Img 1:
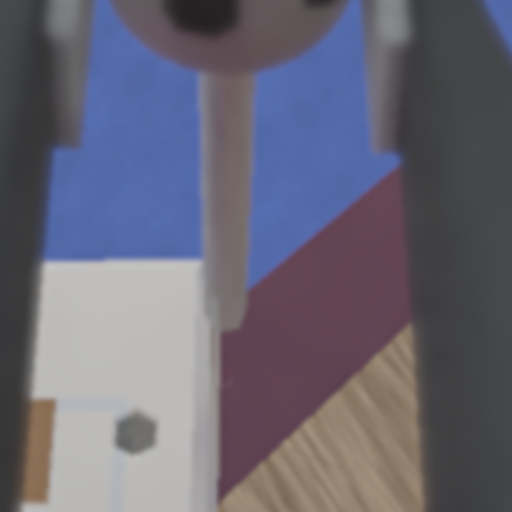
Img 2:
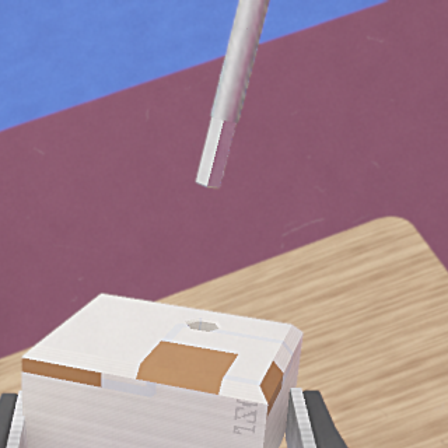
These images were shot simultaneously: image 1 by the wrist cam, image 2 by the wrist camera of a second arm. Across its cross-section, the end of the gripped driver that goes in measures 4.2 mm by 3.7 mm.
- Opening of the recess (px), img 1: (135, 432)
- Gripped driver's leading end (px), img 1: (225, 312)
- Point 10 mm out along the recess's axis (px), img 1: (126, 388)
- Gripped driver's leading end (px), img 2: (207, 185)
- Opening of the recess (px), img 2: (203, 324)
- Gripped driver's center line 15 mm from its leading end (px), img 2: (233, 84)
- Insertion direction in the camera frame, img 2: [-0.04, 0.92, 0.40]
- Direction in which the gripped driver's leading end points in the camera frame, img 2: [-0.21, 0.90, 0.38]
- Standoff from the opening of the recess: 18.6 mm
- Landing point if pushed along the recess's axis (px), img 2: (199, 299)
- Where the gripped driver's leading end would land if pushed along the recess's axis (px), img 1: (235, 398)
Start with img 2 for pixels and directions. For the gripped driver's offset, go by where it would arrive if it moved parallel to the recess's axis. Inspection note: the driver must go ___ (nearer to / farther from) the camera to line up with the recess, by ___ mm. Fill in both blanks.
Nearer to, 11.1 mm
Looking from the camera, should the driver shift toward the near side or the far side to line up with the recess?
Near side
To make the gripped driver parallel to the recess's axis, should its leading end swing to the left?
No
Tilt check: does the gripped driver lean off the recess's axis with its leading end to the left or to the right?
Left
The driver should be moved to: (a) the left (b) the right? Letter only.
b
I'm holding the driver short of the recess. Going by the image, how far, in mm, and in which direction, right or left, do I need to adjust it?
1.0 mm, right
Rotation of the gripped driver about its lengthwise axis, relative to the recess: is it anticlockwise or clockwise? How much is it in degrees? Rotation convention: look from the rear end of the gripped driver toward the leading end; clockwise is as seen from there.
Clockwise, 19 deg
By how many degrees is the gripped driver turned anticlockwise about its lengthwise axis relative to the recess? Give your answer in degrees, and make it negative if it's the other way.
-19
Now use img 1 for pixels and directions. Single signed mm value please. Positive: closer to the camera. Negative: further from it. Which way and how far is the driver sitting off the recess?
-1.7
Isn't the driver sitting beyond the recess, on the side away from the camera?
Yes
